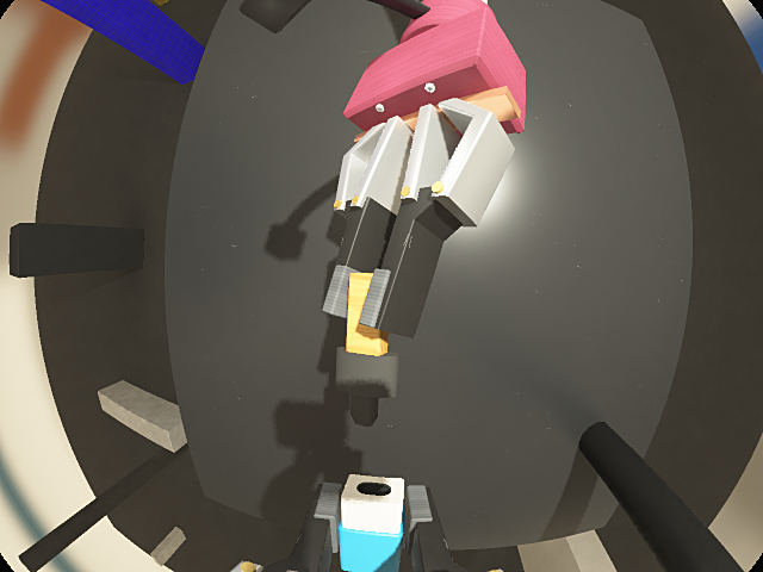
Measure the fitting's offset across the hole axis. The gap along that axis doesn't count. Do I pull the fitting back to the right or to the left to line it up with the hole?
right

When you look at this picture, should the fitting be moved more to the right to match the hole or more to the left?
right

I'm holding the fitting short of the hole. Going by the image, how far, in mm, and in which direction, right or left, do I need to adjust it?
5.2 mm, right

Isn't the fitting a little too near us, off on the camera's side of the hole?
No

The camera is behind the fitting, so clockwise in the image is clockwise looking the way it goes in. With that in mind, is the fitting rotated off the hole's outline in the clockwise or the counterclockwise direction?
It's rotated off in the clockwise direction.

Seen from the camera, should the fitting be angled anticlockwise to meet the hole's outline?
Yes

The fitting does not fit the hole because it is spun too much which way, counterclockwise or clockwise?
clockwise

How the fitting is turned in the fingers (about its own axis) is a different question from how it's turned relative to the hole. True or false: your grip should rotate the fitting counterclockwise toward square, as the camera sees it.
False

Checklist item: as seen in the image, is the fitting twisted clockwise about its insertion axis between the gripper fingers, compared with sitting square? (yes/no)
No

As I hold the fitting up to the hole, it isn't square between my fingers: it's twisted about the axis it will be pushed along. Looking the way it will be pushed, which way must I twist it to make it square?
Clockwise
